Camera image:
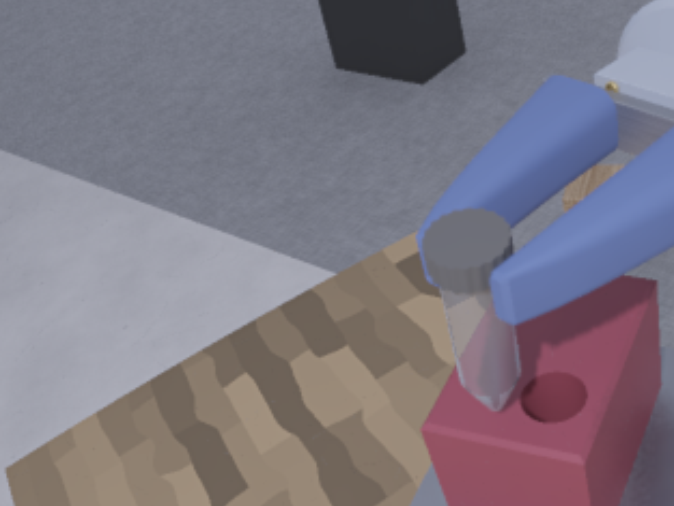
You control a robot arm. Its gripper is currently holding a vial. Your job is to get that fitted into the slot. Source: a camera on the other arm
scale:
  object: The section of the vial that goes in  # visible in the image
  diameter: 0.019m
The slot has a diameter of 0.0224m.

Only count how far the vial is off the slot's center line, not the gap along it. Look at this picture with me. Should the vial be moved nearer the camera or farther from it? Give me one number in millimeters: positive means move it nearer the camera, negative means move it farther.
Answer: -5 mm

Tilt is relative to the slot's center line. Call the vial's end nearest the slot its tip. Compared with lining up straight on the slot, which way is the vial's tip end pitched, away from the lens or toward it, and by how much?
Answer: Away from the lens, 4.5°

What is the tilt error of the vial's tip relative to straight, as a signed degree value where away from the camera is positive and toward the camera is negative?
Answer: +4.5°

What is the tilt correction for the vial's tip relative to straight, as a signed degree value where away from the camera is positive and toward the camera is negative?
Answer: -4.5°

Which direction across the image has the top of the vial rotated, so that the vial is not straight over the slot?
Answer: Right

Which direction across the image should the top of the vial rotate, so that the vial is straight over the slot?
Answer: Left

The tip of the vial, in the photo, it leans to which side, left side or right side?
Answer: left

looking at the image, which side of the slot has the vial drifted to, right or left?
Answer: left
